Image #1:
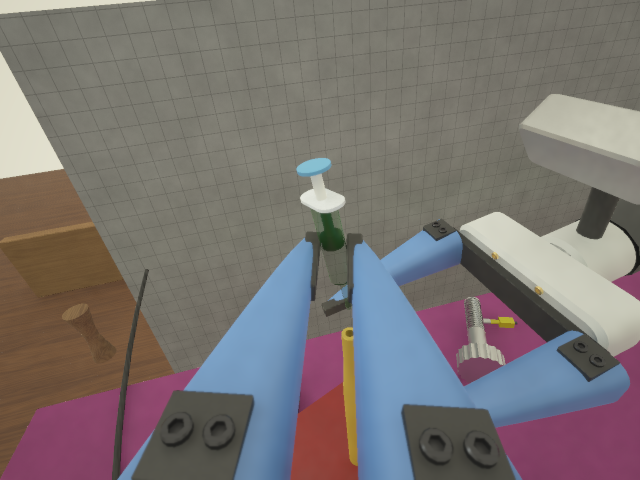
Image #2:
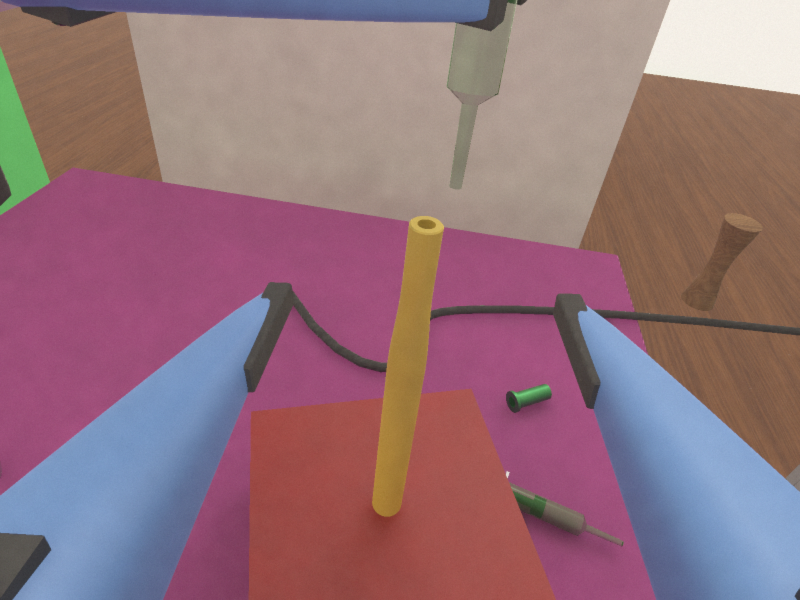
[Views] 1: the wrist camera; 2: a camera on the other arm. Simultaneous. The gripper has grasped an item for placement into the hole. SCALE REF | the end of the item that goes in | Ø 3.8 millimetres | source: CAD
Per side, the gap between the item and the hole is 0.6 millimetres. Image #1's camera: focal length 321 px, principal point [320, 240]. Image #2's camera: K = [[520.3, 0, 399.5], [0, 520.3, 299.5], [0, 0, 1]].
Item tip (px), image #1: [349, 308]
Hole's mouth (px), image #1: [349, 333]
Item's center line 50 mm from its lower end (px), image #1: [330, 232]
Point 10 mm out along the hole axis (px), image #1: [348, 320]
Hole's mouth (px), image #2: [426, 224]
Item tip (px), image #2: [455, 187]
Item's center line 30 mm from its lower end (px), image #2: [478, 54]
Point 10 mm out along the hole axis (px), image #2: [431, 190]
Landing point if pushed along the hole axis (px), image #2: [447, 231]
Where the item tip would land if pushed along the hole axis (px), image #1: [350, 324]
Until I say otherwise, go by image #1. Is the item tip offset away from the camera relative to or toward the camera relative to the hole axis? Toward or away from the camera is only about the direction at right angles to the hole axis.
Away
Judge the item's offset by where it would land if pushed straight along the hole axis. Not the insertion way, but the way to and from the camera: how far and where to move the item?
6.2 mm closer to the camera
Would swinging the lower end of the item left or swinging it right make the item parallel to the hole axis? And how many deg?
Left, 7.4°
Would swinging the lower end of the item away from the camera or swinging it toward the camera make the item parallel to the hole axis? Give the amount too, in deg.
Toward, 2.0°
